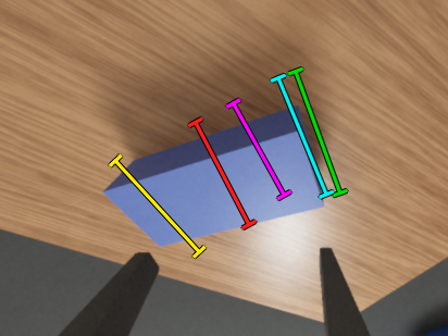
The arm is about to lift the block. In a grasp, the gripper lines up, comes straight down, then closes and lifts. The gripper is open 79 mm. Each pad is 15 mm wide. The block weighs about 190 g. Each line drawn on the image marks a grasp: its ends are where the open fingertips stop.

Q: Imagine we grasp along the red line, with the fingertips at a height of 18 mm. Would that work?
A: Yes.
